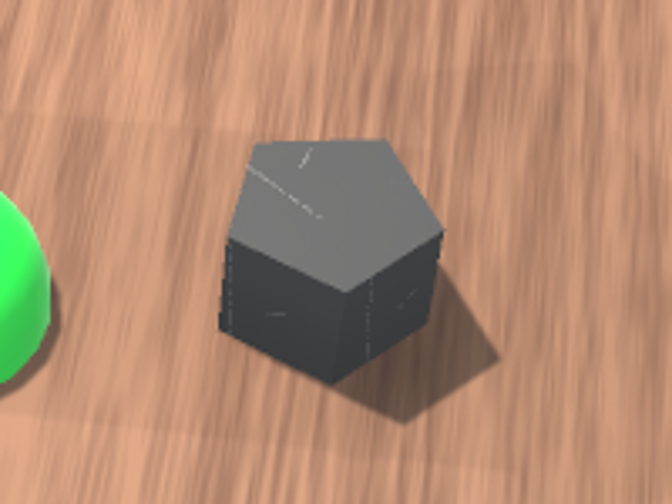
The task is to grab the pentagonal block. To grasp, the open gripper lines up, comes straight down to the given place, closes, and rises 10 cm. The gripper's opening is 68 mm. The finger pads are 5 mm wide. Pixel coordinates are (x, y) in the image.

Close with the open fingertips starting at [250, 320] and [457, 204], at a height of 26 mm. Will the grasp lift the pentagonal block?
Yes
